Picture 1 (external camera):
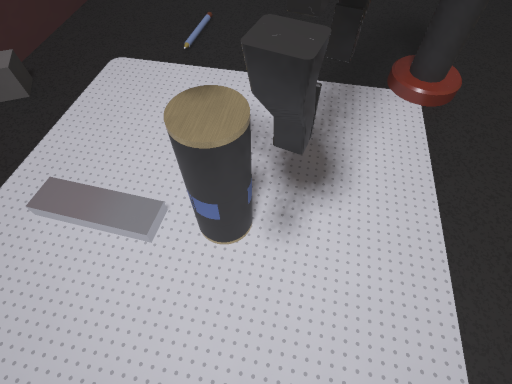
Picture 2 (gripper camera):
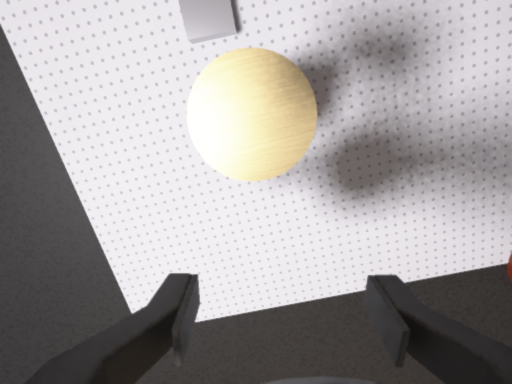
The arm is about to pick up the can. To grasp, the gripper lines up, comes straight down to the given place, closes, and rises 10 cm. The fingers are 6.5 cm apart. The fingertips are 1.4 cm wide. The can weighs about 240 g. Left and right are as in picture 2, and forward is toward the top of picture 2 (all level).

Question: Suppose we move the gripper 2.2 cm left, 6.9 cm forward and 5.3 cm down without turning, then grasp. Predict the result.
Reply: A finger hits the can on the way in.
